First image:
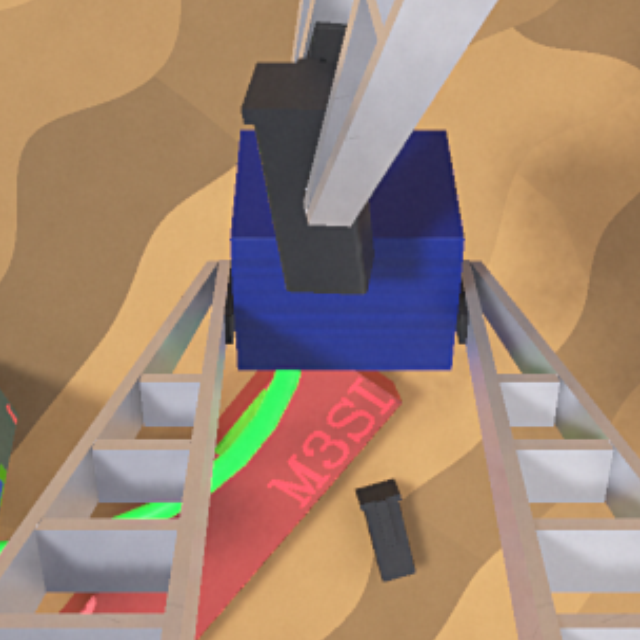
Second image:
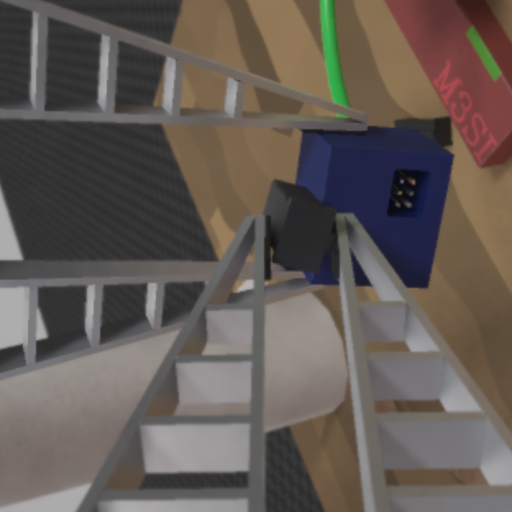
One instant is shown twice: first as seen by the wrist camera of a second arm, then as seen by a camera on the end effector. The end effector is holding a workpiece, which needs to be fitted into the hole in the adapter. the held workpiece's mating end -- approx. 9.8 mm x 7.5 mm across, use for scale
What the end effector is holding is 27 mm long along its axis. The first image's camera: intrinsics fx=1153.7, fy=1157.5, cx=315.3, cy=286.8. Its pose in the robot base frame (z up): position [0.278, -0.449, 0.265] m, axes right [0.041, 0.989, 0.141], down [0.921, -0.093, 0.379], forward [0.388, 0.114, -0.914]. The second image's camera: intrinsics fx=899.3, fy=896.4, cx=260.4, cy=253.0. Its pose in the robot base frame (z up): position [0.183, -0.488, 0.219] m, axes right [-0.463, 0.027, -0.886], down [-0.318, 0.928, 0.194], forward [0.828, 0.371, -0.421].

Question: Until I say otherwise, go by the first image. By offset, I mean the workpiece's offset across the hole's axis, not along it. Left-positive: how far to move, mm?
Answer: 3.8 mm

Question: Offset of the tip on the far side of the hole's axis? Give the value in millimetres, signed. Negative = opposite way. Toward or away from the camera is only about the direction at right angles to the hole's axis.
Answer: -25.6

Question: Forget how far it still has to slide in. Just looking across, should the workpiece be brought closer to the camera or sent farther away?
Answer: farther away

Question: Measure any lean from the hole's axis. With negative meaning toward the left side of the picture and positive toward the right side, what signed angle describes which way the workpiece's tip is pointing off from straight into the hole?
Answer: +6.8°

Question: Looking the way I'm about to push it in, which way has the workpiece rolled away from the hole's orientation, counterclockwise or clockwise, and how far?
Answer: Clockwise, 10.2°.

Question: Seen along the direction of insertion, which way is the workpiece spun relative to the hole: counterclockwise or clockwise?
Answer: It's spun clockwise.

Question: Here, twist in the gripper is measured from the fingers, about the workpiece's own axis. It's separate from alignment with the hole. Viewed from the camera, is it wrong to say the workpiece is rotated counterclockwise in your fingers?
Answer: Yes

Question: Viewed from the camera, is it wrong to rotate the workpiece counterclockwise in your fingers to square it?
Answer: No

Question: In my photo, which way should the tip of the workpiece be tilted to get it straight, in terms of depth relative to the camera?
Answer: Toward the camera
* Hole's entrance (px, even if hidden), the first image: (300, 161)
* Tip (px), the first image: (330, 272)
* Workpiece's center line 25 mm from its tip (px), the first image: (304, 100)
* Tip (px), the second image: (284, 206)
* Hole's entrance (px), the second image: (408, 193)
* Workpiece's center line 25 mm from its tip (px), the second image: (303, 234)
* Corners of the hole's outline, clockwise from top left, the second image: (394, 168), (431, 171), (422, 218), (386, 216)
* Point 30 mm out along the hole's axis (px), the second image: (469, 246)
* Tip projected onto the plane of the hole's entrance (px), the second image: (283, 205)
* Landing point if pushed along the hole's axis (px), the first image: (330, 278)

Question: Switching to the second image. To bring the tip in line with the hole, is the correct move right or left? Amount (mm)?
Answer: Right, 25.9 mm

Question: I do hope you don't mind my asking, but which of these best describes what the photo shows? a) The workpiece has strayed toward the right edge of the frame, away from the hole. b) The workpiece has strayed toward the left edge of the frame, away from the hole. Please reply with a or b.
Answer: b
